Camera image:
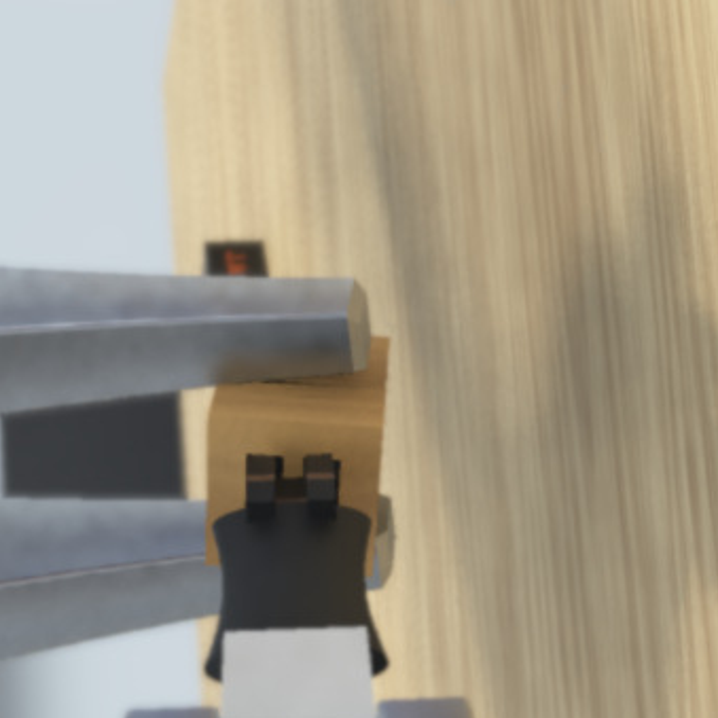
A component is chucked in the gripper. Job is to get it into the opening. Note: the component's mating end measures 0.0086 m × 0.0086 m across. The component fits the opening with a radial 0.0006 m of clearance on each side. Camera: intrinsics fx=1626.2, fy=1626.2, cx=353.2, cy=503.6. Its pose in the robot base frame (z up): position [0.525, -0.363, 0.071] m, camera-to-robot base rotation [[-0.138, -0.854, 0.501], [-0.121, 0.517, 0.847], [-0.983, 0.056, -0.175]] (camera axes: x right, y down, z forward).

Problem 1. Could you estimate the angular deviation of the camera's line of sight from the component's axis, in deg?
27°
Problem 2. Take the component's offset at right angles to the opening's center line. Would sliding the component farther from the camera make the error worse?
No
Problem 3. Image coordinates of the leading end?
(290, 490)
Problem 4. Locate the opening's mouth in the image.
(291, 498)
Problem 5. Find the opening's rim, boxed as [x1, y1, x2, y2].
[244, 454, 340, 541]
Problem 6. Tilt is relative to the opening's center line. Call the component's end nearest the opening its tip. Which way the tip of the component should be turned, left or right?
It should be turned to the right.
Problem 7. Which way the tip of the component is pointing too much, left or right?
It points too much to the left.
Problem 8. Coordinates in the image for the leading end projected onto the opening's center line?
(290, 509)
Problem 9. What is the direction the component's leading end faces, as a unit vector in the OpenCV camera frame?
[-0.05, -0.46, 0.88]
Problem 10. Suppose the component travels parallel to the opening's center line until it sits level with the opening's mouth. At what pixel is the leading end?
(292, 479)
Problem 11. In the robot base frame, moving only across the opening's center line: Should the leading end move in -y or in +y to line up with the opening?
+y
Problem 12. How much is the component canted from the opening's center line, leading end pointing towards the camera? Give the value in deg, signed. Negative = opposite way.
-3
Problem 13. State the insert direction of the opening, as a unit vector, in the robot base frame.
[0.85, 0.48, -0.23]
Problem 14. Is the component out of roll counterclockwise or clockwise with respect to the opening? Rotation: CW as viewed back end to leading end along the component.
counterclockwise
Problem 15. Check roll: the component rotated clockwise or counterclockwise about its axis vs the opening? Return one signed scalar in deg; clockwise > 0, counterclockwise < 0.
-4
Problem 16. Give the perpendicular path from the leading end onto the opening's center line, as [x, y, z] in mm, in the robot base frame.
[-1.1, 1.9, 0.0]
